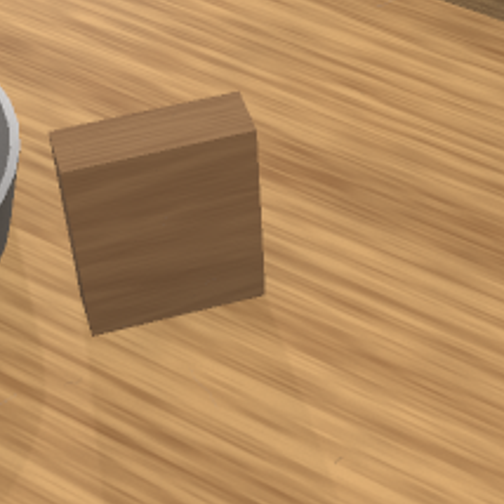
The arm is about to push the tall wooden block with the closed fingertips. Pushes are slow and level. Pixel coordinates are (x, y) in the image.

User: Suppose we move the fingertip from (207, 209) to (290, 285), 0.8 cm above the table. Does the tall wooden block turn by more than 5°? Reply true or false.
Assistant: true
